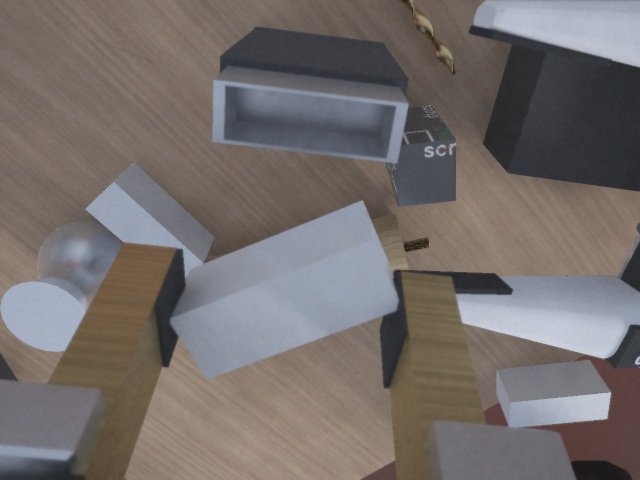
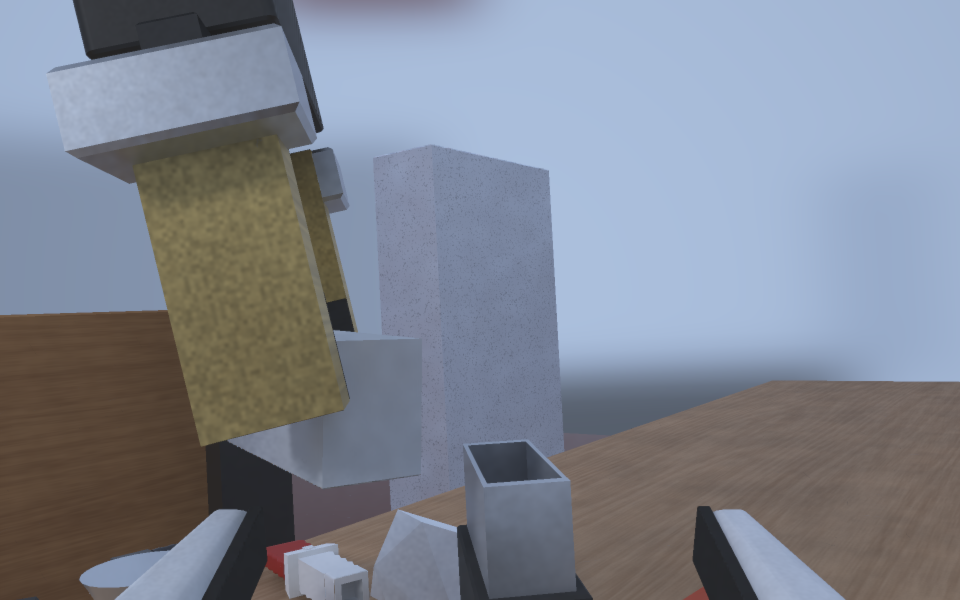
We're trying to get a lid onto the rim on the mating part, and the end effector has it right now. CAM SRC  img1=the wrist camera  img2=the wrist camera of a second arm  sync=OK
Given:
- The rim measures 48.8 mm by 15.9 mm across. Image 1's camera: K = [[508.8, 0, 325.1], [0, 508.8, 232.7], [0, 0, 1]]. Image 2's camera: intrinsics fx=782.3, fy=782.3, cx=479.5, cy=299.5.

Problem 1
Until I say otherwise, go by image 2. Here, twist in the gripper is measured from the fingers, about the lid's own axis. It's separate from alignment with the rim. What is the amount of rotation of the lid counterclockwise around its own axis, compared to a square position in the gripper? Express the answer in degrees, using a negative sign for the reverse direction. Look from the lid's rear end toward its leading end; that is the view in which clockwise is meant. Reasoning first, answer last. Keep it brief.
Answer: Across its leading end, its midline runs from (268, 462) to (358, 452)
Square in the fingers, that would run from (266, 457) to (362, 456)
So it's rolled about 30° counterclockwise
=> 30

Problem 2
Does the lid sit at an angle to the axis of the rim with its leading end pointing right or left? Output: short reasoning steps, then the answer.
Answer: Leading end at (314, 457)
10 mm back along its center line: (315, 409)
If it were straight, that would be at (312, 409)
The difference has a component of 2.9 px right
At about 4.88 px/mm, that's 2.9 / 4.88 = 0.6 mm
Its rear end leans asin(0.6 / 10) = 3° that way, so its leading end points left
=> Left

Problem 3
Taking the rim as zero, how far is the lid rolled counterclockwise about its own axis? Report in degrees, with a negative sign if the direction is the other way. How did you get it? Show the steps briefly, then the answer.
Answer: Across its leading end, its midline runs from (268, 462) to (358, 452)
Matched to the rim, that would run from (266, 457) to (362, 456)
So it's rolled about 30° counterclockwise
=> 30

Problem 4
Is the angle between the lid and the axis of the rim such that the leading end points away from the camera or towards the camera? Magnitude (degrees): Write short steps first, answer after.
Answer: If it were straight, the lid would be seen about 80° from end-on
It's seen about 78° from end-on
Its rear end leans 80 - 78 = 2° towards the camera, so its leading end points away from the camera
=> Away, 2 degrees

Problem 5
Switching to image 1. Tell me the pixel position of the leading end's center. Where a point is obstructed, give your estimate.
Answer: (289, 263)

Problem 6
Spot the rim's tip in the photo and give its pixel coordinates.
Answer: (308, 123)

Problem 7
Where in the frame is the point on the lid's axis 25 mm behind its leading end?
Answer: (285, 312)

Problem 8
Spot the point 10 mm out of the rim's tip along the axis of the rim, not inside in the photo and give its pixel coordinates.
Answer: (307, 134)

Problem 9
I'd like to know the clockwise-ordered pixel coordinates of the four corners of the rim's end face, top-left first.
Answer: (213, 79), (408, 103), (397, 163), (212, 141)

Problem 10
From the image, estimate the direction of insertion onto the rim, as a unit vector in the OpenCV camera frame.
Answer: [0.01, -0.46, 0.89]

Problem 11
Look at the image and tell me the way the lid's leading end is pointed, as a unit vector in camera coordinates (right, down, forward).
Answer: [-0.03, -0.41, 0.91]

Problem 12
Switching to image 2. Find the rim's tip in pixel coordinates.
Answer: (508, 459)

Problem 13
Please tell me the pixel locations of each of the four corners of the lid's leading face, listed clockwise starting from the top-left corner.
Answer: (227, 442), (309, 433), (421, 475), (322, 490)

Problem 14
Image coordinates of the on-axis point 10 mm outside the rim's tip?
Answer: (506, 412)

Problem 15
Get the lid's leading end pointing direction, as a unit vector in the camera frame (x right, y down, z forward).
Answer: [-0.01, 1.00, 0.00]

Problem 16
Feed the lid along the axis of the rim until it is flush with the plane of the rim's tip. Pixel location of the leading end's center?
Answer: (315, 472)

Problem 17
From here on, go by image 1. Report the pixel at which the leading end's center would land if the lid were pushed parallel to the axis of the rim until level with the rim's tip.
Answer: (290, 258)

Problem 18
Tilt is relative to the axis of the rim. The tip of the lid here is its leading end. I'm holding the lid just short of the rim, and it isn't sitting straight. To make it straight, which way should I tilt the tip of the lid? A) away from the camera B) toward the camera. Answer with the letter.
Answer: B

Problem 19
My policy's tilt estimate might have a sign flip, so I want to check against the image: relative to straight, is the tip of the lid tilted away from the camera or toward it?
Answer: The tip is tilted away from the camera.
